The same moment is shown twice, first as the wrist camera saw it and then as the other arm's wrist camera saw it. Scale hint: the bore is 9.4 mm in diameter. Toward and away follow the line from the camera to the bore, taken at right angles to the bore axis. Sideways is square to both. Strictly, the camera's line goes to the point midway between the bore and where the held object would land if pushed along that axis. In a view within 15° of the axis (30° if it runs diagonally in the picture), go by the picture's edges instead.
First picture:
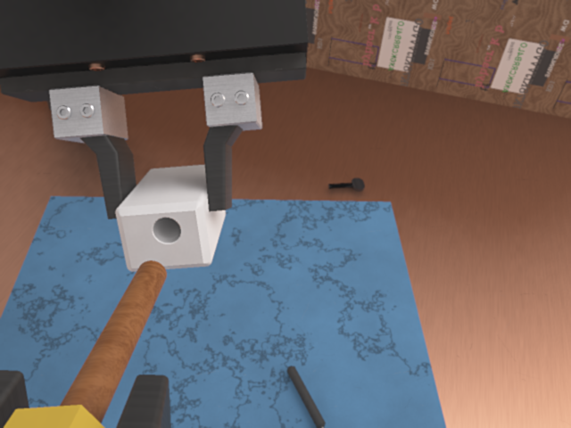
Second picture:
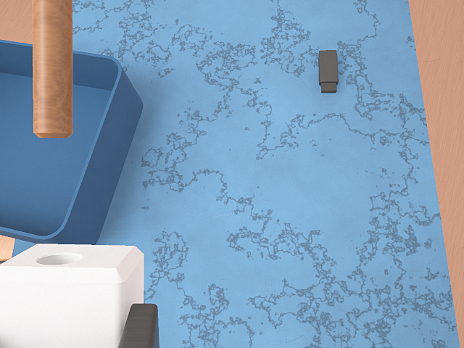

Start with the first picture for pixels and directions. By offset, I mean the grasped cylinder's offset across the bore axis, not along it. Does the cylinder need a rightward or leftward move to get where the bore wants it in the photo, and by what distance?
Leftward, 2.1 mm
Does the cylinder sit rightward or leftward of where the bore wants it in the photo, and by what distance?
Rightward, 2.1 mm
